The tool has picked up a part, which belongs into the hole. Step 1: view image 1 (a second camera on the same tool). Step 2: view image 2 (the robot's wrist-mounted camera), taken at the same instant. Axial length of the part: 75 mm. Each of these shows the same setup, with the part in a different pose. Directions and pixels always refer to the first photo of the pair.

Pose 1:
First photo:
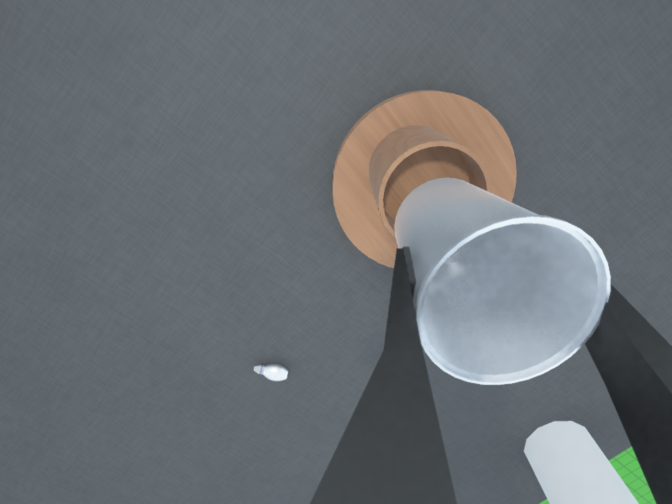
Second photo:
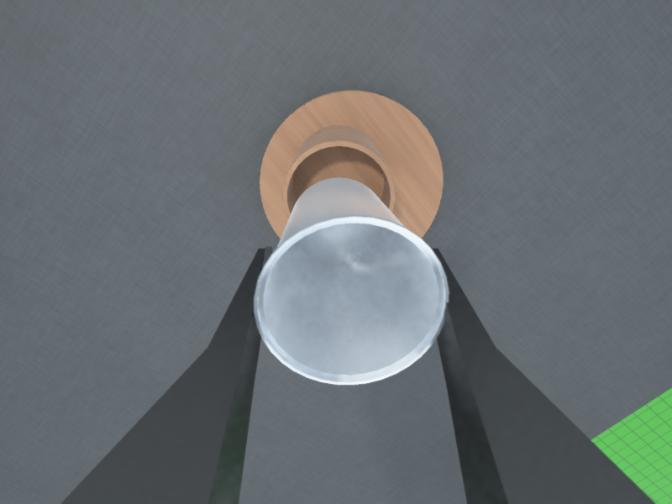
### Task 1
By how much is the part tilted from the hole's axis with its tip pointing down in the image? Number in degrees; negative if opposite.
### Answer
-1

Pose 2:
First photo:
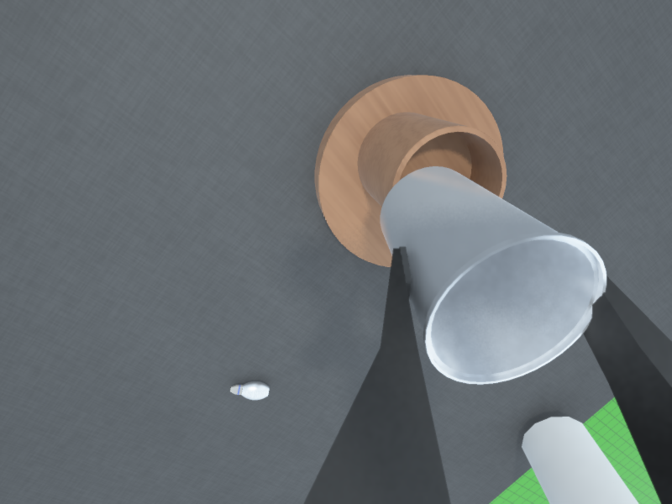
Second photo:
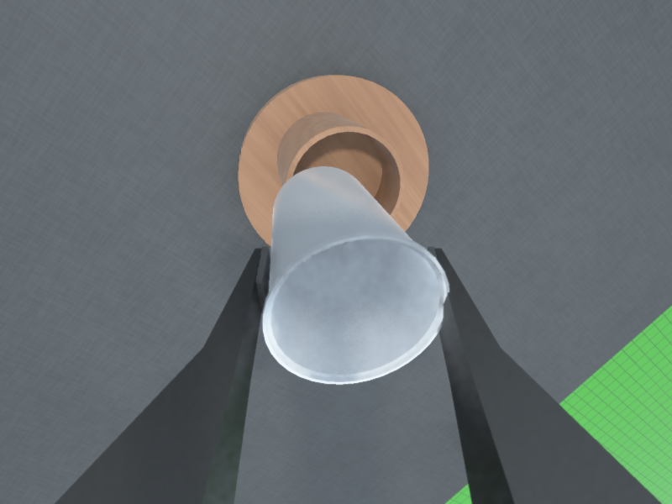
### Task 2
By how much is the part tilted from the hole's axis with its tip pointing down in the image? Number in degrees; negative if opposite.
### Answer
-8
